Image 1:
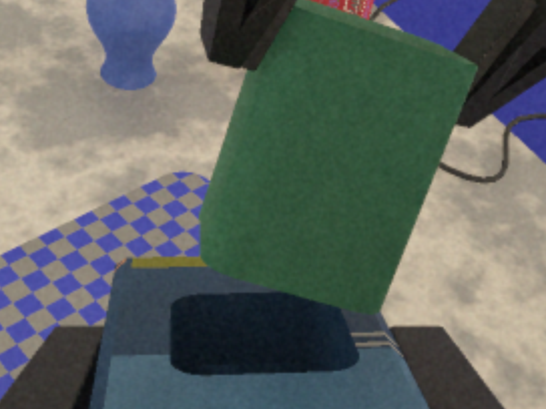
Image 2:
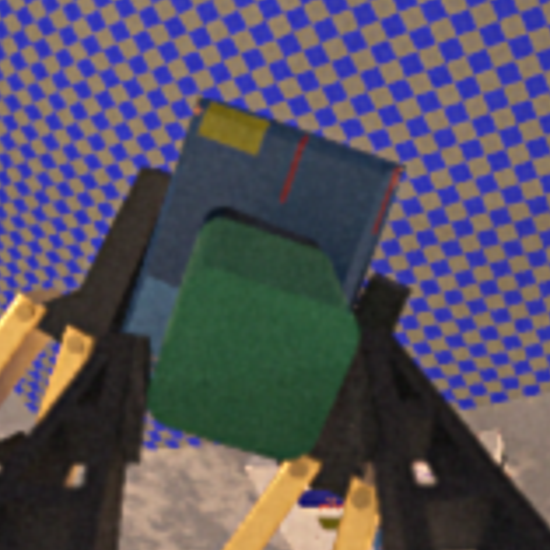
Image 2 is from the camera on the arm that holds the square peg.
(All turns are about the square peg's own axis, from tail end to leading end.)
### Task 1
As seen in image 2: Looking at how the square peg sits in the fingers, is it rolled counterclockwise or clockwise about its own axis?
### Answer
clockwise
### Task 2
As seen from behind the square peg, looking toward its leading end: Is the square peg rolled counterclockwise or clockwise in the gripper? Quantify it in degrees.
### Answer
clockwise, 20°
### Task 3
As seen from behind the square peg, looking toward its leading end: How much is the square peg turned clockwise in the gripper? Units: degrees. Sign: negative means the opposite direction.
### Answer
20
